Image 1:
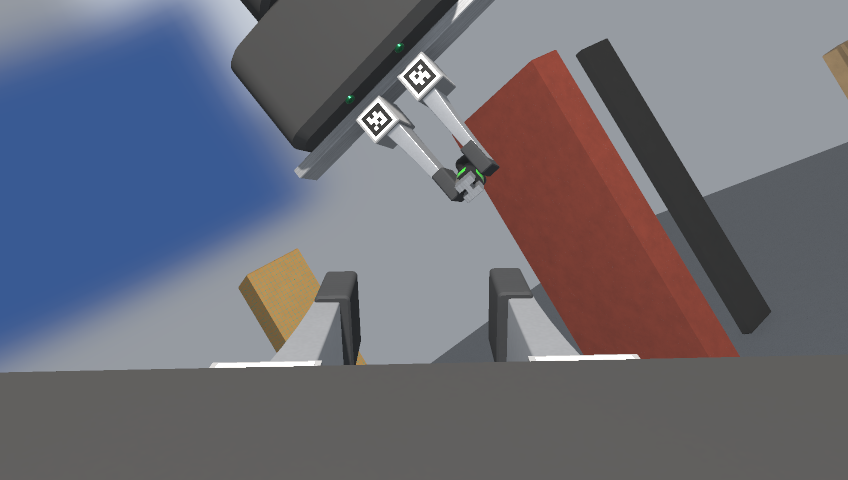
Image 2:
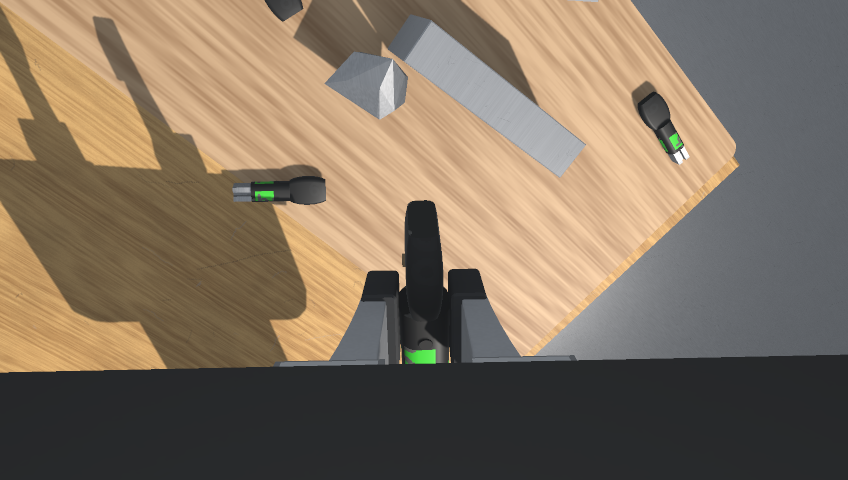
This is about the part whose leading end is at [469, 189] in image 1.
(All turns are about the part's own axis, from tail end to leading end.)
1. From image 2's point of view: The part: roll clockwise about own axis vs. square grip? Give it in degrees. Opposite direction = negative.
-2

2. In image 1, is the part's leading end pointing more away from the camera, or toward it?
toward
